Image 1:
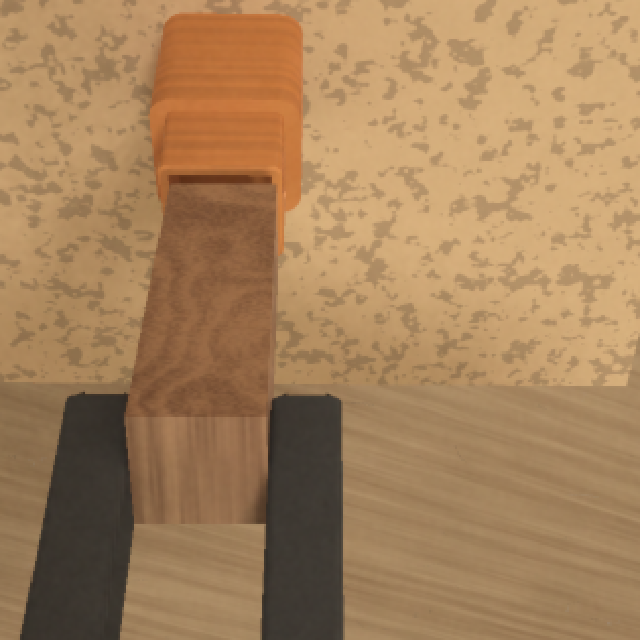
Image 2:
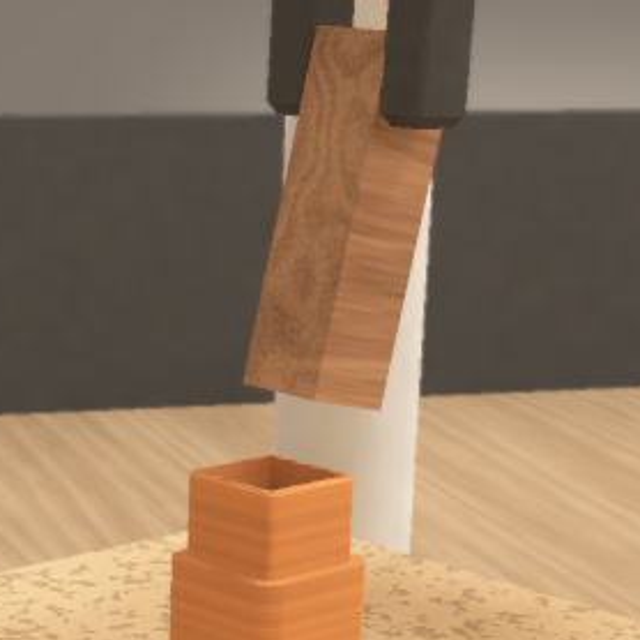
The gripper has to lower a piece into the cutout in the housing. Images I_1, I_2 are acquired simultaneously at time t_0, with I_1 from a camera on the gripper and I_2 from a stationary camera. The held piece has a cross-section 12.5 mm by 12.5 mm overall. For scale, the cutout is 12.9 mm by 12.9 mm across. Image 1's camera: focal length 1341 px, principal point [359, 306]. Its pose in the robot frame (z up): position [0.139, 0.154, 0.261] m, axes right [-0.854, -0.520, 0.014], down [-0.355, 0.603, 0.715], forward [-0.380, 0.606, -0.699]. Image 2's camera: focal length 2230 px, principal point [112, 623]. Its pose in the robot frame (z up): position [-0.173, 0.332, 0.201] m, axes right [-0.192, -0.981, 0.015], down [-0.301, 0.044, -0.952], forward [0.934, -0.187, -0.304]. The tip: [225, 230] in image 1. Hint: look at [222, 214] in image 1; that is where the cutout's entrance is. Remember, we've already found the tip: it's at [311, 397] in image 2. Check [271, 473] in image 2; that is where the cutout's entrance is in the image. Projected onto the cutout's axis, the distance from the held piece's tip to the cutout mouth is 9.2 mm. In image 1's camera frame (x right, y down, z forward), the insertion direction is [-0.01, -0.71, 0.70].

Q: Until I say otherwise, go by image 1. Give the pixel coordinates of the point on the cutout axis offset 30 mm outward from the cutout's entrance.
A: [206, 394]
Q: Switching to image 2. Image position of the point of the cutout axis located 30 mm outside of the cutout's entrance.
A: [280, 234]
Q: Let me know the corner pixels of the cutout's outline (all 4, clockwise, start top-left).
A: [199, 470], [271, 456], [343, 475], [271, 491]
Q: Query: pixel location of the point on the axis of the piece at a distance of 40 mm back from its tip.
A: [379, 77]
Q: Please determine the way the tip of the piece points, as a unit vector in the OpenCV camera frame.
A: [-0.20, 0.97, 0.16]
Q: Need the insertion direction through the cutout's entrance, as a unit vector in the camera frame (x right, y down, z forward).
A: [-0.02, 0.95, 0.30]
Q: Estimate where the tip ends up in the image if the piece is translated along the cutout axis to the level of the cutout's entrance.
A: [308, 468]
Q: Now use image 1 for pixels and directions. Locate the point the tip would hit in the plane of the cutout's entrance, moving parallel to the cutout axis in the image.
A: [229, 180]
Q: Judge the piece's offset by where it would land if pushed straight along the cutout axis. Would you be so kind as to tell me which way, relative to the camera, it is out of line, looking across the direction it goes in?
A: Toward the camera
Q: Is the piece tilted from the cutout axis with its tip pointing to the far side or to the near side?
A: far side
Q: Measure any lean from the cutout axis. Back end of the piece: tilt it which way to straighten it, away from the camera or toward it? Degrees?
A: Away from the camera, 13.2°
